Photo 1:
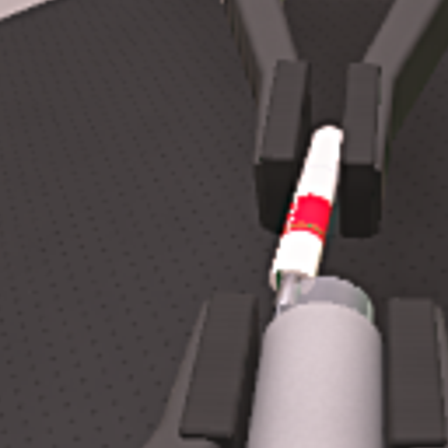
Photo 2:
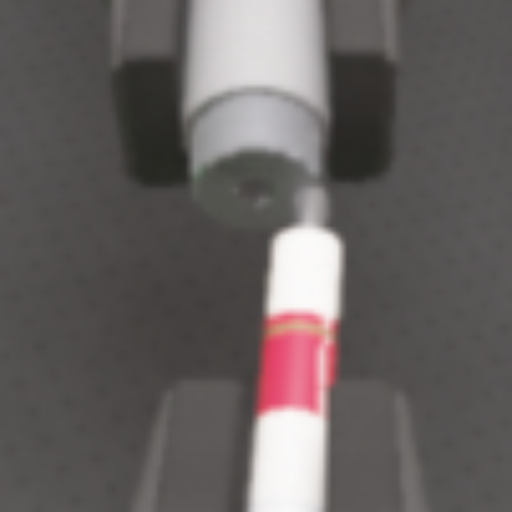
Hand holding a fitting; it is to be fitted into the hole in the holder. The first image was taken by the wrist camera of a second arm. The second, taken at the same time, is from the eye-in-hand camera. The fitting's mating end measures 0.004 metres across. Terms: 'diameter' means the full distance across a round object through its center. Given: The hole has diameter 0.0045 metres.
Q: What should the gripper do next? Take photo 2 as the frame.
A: Tilt the fitting's tail end 5.1° right, pivoting on its tip. Move the fitting 7 mm left. Then push it straight in.
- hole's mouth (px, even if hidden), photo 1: (324, 314)
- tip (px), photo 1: (284, 310)
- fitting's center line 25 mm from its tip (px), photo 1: (306, 229)
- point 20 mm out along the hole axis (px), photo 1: (329, 246)
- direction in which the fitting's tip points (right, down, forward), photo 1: [-0.11, 0.50, -0.86]
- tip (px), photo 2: (311, 196)
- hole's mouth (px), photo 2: (256, 191)
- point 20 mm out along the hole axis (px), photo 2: (256, 322)
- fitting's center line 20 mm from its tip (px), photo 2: (301, 328)
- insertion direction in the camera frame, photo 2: [-0.04, -0.76, 0.65]
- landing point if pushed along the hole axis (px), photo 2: (311, 191)
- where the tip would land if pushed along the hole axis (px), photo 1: (283, 313)
